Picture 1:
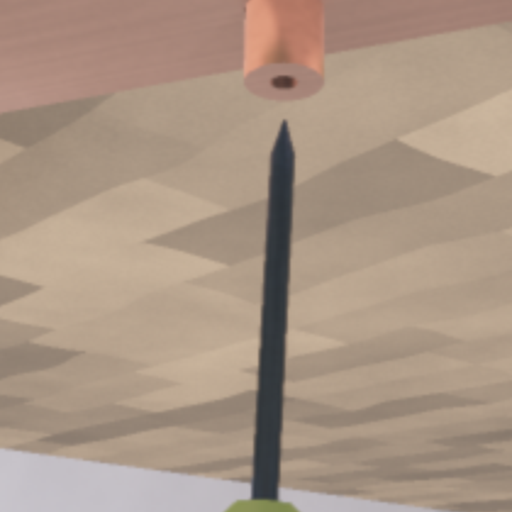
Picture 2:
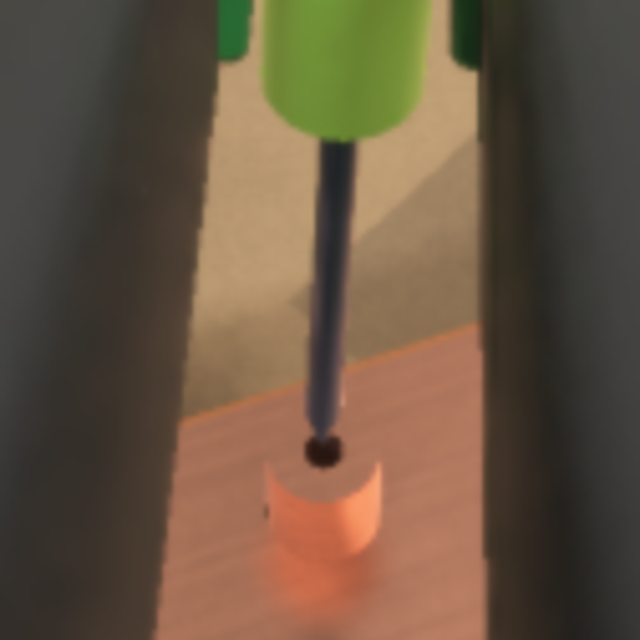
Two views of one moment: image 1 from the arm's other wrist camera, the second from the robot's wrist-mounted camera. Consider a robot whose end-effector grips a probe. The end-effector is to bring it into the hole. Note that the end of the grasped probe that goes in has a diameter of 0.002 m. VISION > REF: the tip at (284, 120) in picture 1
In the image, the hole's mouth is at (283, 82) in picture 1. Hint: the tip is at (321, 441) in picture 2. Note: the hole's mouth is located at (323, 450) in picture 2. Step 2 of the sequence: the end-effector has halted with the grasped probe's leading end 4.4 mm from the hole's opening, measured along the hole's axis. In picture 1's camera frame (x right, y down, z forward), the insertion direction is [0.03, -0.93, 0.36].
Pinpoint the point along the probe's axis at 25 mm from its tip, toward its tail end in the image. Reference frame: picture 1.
(267, 438)
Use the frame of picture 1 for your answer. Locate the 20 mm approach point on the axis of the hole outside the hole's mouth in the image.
(280, 316)
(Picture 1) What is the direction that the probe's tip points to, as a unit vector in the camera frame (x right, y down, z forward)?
[0.06, -0.95, 0.31]
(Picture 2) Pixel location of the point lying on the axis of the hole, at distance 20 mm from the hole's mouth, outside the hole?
(323, 253)
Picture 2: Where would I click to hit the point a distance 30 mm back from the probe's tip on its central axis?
(341, 95)
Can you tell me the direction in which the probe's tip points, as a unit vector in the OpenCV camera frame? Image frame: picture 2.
[-0.05, 0.75, 0.65]
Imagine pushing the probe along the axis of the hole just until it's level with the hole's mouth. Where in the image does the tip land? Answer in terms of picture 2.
(321, 481)
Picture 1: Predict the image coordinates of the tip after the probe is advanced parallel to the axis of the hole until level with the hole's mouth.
(285, 70)
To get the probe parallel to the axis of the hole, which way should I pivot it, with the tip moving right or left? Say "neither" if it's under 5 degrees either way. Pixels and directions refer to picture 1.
neither
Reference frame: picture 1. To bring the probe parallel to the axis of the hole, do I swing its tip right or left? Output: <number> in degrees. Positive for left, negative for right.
2
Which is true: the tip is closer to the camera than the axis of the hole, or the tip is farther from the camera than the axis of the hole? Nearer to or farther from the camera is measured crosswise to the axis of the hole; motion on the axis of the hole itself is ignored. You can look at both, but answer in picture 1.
Closer
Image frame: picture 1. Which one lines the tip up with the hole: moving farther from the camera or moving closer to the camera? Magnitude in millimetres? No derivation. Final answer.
Farther, 2.0 mm
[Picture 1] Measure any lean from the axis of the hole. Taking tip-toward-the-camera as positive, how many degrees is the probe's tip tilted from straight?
3 degrees
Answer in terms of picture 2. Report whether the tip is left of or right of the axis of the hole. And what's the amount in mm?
Left, 0.2 mm
